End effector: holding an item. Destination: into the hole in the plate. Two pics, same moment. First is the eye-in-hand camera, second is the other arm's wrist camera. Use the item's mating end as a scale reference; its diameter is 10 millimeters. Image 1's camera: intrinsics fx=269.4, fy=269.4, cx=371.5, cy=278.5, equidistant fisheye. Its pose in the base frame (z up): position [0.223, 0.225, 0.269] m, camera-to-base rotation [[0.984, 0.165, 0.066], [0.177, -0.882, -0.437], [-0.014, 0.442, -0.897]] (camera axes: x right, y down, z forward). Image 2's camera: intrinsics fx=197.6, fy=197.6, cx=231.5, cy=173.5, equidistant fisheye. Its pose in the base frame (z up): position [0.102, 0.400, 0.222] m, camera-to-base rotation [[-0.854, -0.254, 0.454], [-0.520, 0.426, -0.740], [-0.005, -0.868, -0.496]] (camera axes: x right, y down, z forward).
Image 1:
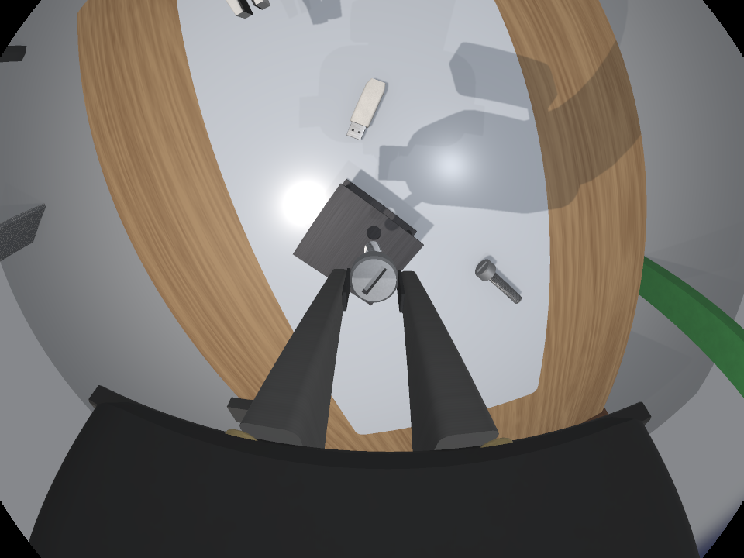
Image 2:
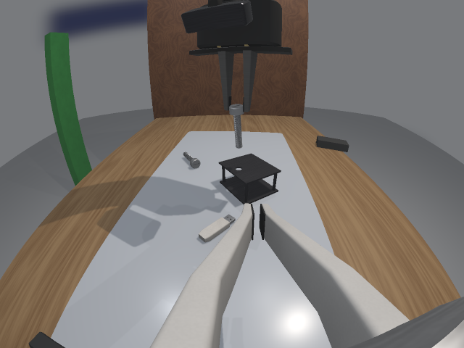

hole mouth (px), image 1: [373, 233]
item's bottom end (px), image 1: [372, 248]
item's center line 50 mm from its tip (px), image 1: [373, 272]
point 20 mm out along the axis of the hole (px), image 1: [373, 241]
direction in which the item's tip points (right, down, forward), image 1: [-0.01, -0.31, 0.95]
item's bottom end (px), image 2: [239, 146]
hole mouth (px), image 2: [238, 168]
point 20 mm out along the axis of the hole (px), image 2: [238, 156]
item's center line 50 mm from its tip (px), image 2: [236, 113]
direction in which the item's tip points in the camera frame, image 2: [0.08, 0.80, 0.60]
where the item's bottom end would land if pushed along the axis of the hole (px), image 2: [238, 168]
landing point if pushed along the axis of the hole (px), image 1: [373, 232]
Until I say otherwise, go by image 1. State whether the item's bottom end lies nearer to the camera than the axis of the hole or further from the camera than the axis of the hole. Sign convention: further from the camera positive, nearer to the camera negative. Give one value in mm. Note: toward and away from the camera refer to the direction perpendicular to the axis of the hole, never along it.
-1
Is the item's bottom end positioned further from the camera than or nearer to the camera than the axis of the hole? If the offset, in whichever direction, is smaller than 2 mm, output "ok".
ok
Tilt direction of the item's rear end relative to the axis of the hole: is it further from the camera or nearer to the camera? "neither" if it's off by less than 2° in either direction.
nearer
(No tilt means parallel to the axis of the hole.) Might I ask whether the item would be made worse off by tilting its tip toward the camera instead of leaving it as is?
No
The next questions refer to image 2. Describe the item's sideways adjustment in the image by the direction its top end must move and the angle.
Right, 3.8°
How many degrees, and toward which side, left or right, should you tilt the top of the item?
3.8 degrees, right
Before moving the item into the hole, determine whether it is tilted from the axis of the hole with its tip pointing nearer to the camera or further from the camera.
further
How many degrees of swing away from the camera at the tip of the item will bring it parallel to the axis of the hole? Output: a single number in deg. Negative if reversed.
-7.5
